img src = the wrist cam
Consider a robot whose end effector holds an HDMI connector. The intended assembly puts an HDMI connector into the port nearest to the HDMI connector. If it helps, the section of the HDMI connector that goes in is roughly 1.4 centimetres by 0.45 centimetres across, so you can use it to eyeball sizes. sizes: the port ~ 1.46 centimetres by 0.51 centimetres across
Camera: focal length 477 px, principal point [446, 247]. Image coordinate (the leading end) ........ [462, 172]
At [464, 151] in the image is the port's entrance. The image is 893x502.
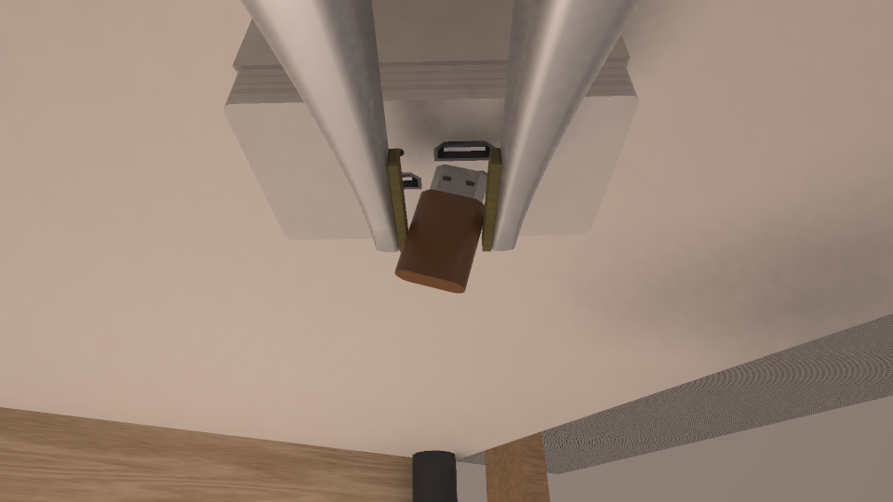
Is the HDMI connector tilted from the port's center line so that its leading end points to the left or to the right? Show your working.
Leading end at [462, 172]
30 mm back along its center line: [431, 275]
If it were straight, that would be at [466, 267]
The difference has a component of 36.4 px to the left
At about 4.29 px/mm, that's 36.4 / 4.29 = 8.5 mm
Its rear end leans asin(8.5 / 30) = 16° that way, so its leading end points to the right
Answer: Right

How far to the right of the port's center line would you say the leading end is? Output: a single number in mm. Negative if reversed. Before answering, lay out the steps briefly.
Leading end at [462, 172], port at [464, 151]
Gap along the axis ≈ 6.7 mm
Pushed straight in, it lands at [462, 154]
Its miss has a component of 2.8 px to the left
Scale that way ≈ 3.7 px/mm
Offset = 2.8 / 3.7 = 0.8 mm
Answer: -0.8

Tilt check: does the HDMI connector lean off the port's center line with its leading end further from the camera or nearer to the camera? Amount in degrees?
11° nearer

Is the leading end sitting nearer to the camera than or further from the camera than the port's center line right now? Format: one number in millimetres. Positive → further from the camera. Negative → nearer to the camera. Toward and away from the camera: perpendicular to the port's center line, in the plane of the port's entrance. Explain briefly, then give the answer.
Leading end at [462, 172], port at [464, 151]
Gap along the axis ≈ 6.7 mm
Pushed straight in, it lands at [462, 154]
Its miss has a component of 3.0 px further from the camera
Scale that way ≈ 2.73 px/mm
Offset = 3.0 / 2.73 = 1.1 mm
Answer: 1.1

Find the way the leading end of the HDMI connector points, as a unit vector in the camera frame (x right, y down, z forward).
[0.26, -0.88, 0.39]
